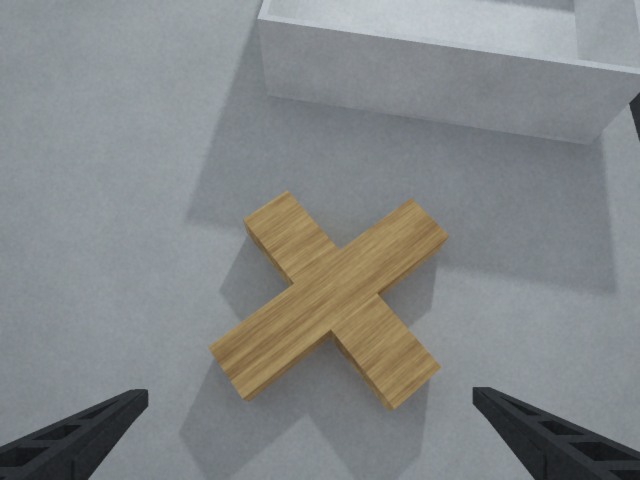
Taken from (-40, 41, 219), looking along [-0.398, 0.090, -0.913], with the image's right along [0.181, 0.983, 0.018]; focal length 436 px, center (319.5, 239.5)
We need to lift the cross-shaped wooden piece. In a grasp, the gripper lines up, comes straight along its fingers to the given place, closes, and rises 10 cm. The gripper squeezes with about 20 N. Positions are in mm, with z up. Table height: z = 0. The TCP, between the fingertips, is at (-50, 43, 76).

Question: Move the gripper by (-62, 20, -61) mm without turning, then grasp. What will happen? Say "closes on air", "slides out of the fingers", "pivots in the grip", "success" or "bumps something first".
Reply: success

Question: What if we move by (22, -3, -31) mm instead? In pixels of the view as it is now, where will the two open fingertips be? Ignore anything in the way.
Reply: (170, 470) and (453, 467)

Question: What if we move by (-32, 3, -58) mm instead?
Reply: (195, 332) and (413, 331)

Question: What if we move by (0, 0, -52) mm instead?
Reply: (190, 407) and (430, 405)

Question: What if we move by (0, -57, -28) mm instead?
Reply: (10, 434) and (293, 432)

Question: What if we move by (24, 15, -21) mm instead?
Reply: (217, 470) and (516, 467)

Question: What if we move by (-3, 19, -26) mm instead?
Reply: (226, 386) and (496, 384)
